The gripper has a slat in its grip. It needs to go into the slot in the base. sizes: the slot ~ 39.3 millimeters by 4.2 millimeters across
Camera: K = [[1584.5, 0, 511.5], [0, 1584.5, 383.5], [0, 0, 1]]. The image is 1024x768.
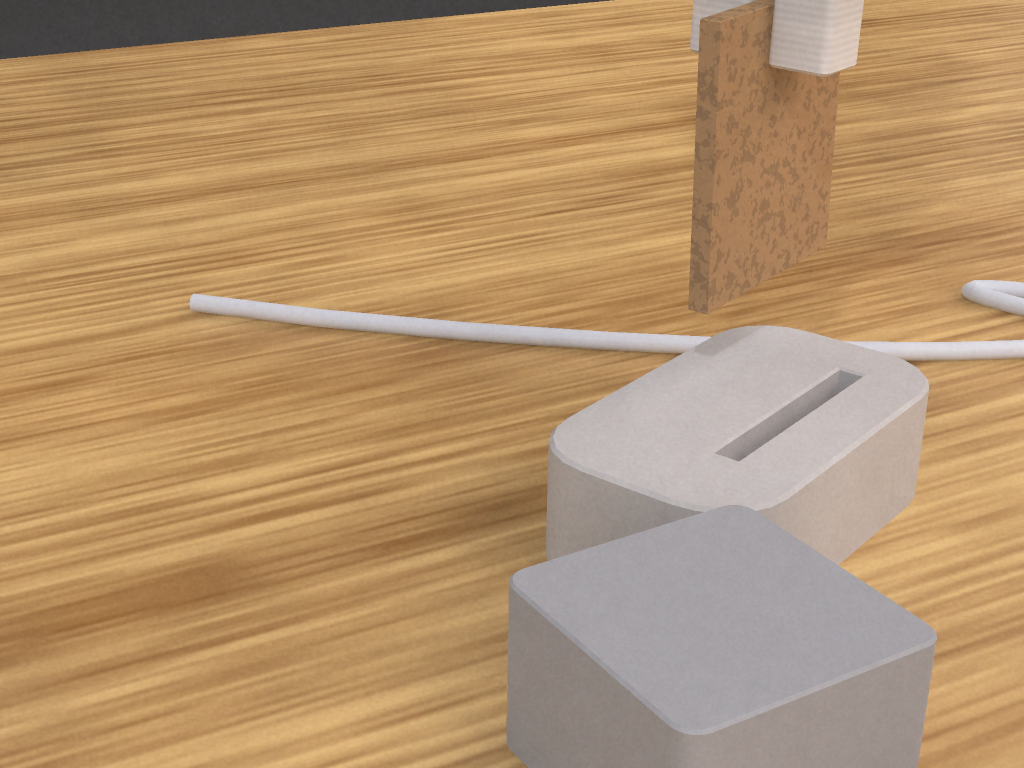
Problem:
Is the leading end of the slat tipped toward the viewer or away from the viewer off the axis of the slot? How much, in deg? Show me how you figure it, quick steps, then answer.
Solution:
If it were straight, the slat would be seen about 70° from end-on
It's seen about 69° from end-on
Its back end leans 70 - 69 = 1° toward the viewer, so its leading end points away from the viewer
Answer: away, 1°

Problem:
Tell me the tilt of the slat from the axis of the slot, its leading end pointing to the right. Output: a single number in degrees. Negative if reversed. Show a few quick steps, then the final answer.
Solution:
Leading end at (760, 276)
30 mm back along its center line: (771, 97)
If it were straight, that would be at (775, 97)
The difference has a component of 4.2 px to the left
At about 6.45 px/mm, that's 4.2 / 6.45 = 0.7 mm
Its back end leans asin(0.7 / 30) = 1° that way, so its leading end points to the right
Answer: +1

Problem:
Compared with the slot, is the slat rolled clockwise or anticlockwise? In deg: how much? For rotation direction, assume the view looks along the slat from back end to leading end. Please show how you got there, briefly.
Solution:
Across its leading end, its midline runs from (751, 274) to (769, 279)
Matched to the slot, that would run from (751, 274) to (769, 279)
So it's rolled about 0°
Answer: 0°

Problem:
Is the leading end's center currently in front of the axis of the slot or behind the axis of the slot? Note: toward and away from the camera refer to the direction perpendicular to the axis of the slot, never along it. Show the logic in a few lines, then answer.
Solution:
Leading end at (760, 276), slot at (792, 410)
Gap along the axis ≈ 12.9 mm
Pushed straight in, it lands at (754, 348)
Its miss has a component of 58.4 px away from the viewer
Scale that way ≈ 2.51 px/mm
Offset = 58.4 / 2.51 = 23.3 mm
Answer: behind
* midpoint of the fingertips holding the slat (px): (771, 58)
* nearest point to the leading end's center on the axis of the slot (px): (799, 333)
